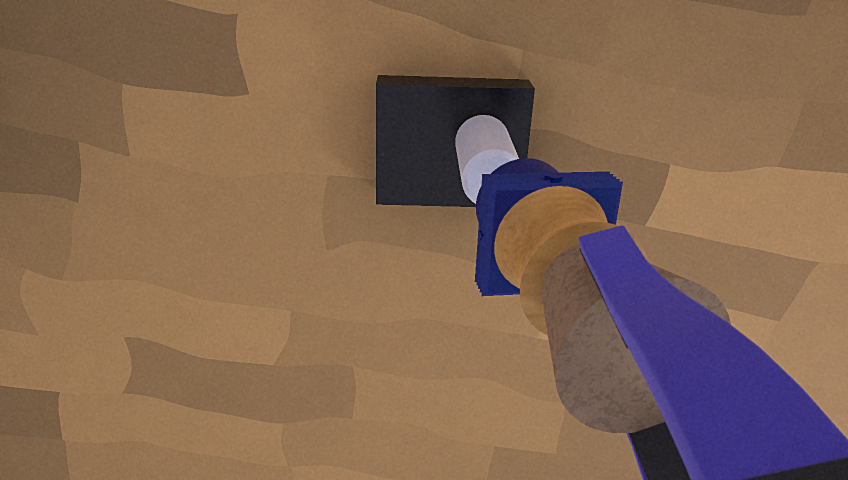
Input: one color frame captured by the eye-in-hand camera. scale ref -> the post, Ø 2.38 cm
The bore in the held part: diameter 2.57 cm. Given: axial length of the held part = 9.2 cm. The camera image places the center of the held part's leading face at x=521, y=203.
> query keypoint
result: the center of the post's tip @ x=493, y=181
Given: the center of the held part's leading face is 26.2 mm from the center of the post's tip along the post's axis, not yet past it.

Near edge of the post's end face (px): x=485, y=157
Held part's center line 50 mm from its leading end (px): x=574, y=270
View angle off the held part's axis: 27°
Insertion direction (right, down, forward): [-0.01, -0.45, 0.89]
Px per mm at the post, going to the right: 2.7
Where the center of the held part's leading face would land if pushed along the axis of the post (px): x=511, y=175
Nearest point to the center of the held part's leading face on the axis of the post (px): x=501, y=209
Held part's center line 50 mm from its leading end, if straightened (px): x=548, y=276
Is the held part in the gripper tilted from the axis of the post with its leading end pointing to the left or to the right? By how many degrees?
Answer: Left, 8°
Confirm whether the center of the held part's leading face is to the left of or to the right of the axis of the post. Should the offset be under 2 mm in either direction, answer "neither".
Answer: Right
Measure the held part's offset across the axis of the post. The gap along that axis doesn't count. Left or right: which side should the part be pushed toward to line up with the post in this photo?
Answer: left
